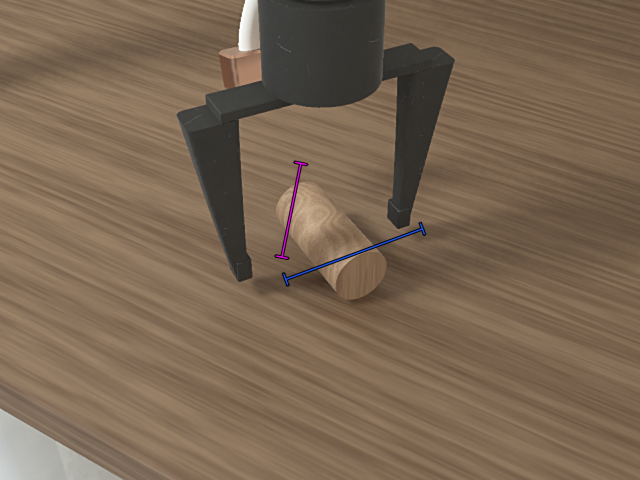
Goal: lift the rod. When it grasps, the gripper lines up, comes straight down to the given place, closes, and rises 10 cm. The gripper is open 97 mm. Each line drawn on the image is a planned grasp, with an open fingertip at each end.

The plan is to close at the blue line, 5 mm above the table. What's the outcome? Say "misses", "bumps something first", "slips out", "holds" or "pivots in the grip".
holds

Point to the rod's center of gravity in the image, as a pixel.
(329, 238)
